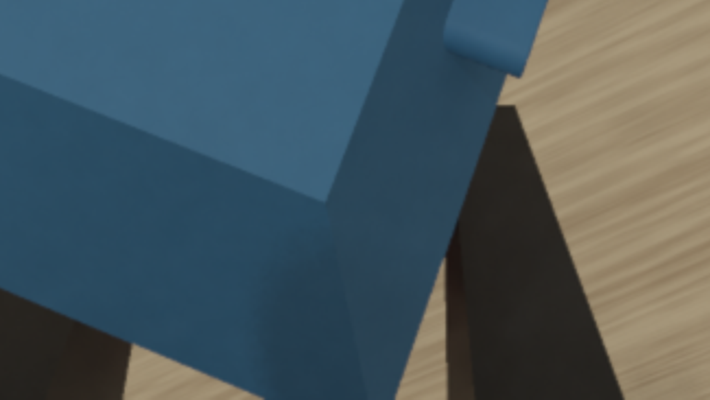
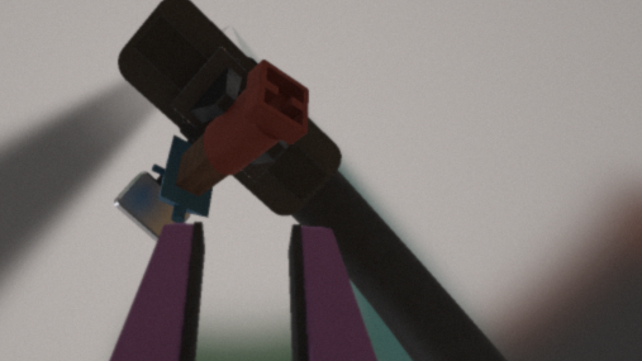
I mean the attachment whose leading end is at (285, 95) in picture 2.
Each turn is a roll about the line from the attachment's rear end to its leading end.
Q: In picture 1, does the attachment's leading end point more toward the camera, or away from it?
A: away
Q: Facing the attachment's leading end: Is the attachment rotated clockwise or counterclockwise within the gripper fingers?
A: counterclockwise
